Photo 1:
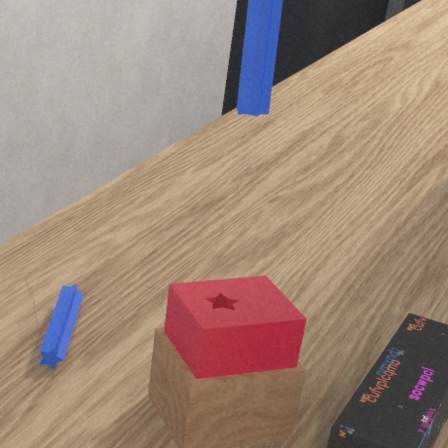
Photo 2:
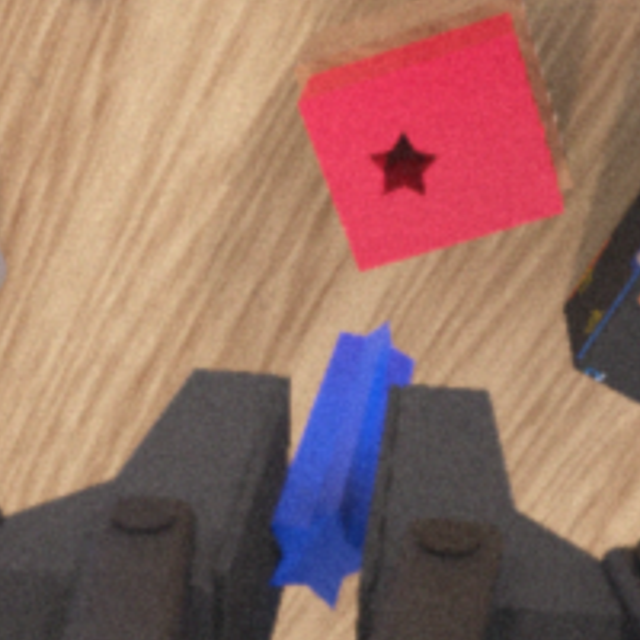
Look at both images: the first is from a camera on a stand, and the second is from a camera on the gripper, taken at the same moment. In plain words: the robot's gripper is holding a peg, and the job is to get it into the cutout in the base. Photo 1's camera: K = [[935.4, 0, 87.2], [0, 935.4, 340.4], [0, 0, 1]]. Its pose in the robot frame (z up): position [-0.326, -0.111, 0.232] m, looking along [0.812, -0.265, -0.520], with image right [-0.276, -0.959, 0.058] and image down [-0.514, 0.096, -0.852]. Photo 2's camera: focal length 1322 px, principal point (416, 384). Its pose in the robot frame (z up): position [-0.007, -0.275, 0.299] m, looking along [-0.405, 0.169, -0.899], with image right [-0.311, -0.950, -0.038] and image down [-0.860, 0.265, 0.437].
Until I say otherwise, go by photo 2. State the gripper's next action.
Tilt the peg's back end 2° right and 6° away from the camera, pivoting on its tip. Turn it 21° counterclockwise, as seen from its back end. Shift the peg 4.8 mm toward the camera. Then push it straight in.
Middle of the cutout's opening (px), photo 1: (222, 302)
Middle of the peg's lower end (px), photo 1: (251, 113)
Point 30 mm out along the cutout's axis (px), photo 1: (234, 223)
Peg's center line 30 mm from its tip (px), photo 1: (263, 9)
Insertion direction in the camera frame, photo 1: [-0.06, 0.85, 0.52]
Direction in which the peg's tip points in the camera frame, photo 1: [-0.05, 0.91, 0.42]
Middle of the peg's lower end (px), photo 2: (372, 357)
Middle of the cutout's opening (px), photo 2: (403, 167)
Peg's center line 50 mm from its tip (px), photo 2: (327, 524)
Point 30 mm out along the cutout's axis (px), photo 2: (394, 223)
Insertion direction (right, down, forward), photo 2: [0.04, -0.44, 0.90]
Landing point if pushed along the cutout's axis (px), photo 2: (399, 193)
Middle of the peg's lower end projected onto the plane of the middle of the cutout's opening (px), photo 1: (221, 308)
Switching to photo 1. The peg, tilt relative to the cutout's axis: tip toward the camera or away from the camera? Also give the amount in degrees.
Toward, 6°
